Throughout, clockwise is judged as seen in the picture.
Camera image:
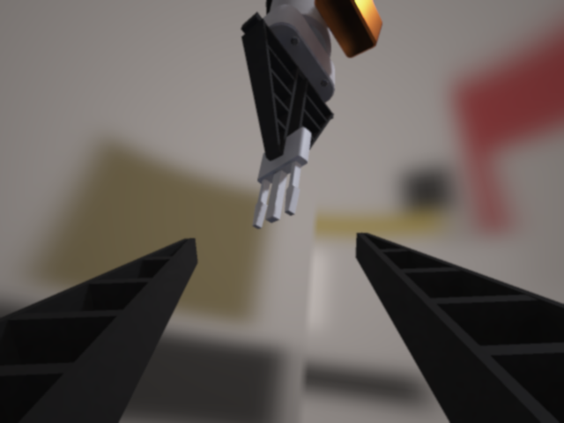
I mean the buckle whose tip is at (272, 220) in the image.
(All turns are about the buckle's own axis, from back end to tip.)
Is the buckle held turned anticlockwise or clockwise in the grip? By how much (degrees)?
Anticlockwise, 8.9 degrees

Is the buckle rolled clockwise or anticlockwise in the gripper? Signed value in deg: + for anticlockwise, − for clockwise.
8.9
